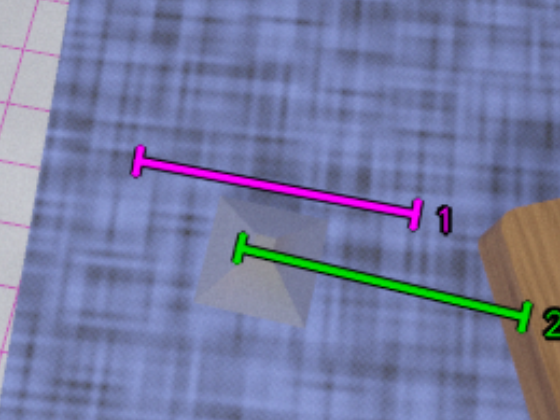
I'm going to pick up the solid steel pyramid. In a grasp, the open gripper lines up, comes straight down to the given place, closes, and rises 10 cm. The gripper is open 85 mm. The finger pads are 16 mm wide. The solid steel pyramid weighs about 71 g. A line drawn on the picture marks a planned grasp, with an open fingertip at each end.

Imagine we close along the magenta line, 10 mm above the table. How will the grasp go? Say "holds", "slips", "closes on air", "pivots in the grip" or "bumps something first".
closes on air
